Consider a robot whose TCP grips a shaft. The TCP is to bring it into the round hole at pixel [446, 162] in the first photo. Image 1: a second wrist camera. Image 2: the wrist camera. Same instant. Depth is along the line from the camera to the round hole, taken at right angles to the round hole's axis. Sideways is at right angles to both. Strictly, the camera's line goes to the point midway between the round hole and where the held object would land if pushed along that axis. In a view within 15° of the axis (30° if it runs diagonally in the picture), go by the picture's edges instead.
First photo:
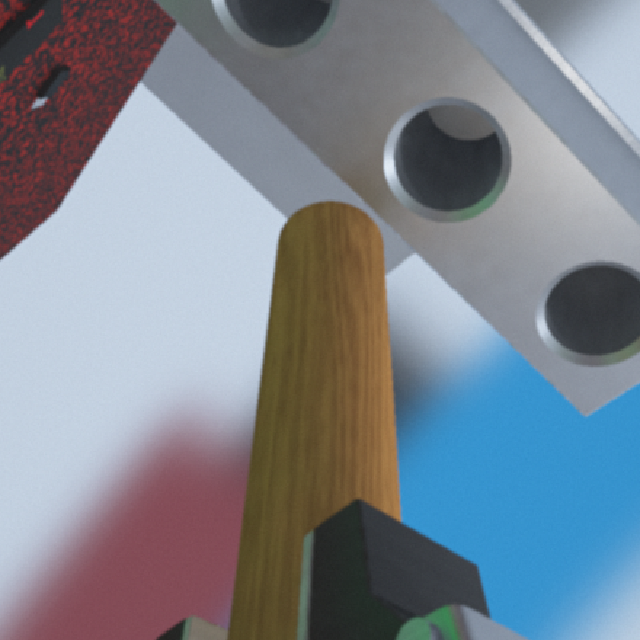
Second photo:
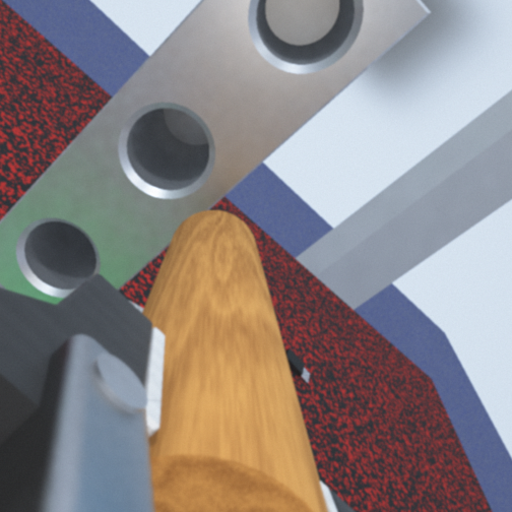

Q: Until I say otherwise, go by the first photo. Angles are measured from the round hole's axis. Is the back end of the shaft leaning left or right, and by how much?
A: Right, 13°
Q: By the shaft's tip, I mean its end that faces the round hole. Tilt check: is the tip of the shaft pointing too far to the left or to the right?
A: left
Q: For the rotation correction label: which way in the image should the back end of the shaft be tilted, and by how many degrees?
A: Left, 13°
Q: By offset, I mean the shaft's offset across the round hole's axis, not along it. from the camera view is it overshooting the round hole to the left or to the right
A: to the left
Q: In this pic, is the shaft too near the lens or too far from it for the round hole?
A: Too far
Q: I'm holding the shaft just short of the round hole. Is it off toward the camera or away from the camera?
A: It's off away from the camera.
